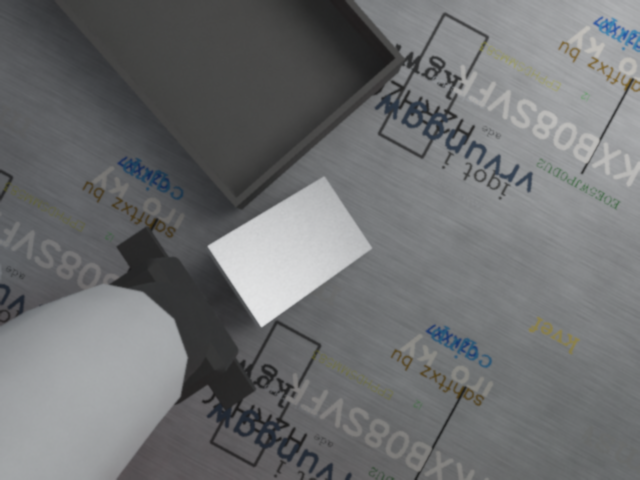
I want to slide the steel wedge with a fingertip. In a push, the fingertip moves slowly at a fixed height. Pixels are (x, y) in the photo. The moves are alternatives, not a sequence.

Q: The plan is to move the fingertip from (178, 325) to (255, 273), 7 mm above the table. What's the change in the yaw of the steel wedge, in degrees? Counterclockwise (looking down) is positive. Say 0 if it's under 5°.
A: 0

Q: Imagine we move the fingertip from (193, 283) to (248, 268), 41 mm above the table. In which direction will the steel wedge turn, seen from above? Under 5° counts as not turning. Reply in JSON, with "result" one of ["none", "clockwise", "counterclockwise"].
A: {"result": "none"}

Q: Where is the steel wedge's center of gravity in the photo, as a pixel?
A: (277, 258)
